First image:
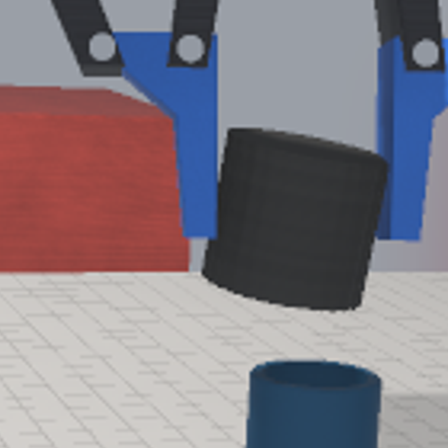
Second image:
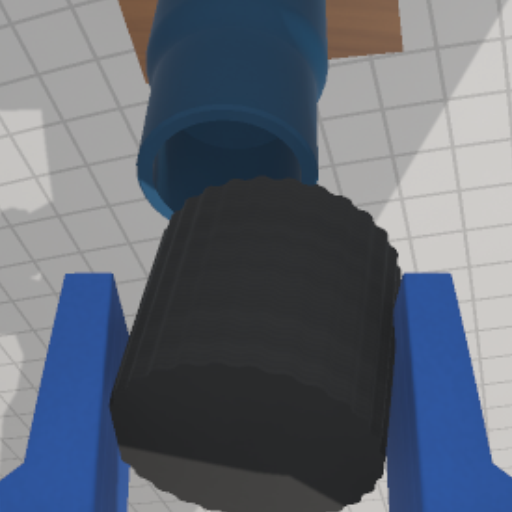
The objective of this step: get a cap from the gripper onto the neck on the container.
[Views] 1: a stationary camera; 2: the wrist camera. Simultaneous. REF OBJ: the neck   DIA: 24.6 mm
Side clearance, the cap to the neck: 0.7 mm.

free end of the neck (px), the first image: (316, 374)
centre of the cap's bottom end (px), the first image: (281, 288)
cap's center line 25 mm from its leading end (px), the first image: (307, 154)
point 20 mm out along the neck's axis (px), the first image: (323, 267)
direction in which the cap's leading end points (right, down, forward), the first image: [-0.19, 0.95, 0.24]
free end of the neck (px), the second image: (226, 178)
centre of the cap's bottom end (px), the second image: (279, 269)
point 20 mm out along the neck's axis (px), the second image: (217, 291)
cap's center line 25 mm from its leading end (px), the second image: (245, 438)
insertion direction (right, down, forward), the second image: [0.05, -0.81, 0.58]
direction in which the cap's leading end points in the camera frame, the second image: [0.17, -0.78, 0.60]
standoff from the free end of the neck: 15.8 mm
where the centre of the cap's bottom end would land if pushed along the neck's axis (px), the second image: (281, 182)
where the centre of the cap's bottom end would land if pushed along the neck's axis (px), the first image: (276, 371)

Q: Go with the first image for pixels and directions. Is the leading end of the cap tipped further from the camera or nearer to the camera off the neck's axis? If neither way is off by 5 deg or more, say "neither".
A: neither

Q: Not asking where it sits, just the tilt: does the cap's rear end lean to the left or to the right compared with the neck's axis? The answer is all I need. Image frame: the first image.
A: right

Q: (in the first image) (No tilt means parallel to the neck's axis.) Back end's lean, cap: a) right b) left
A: a

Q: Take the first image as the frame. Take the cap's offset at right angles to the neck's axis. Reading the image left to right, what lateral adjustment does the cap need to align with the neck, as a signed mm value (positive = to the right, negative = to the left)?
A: +7.4 mm

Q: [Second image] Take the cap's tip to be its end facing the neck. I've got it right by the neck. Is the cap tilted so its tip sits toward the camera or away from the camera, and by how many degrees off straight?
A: Tip away from the camera, 2°

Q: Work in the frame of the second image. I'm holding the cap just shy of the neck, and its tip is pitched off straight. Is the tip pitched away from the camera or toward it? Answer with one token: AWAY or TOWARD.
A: AWAY
